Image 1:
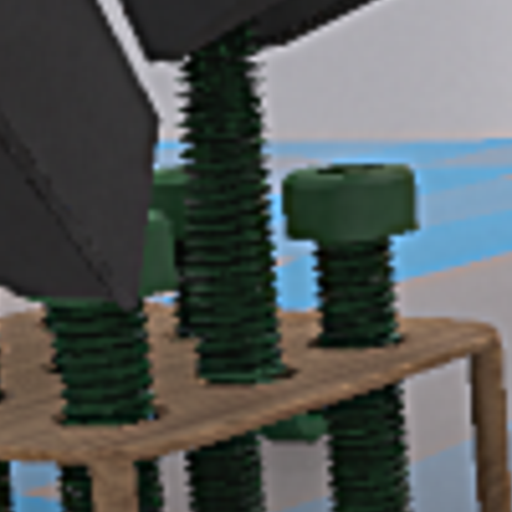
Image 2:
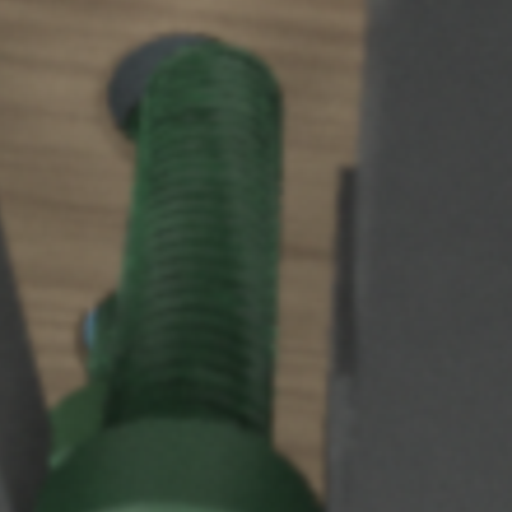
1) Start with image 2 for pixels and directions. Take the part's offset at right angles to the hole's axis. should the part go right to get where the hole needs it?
no
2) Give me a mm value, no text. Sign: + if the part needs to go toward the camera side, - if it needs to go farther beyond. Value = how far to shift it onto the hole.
-2
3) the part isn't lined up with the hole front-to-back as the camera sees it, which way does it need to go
back, away from the camera
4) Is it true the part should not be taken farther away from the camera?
No
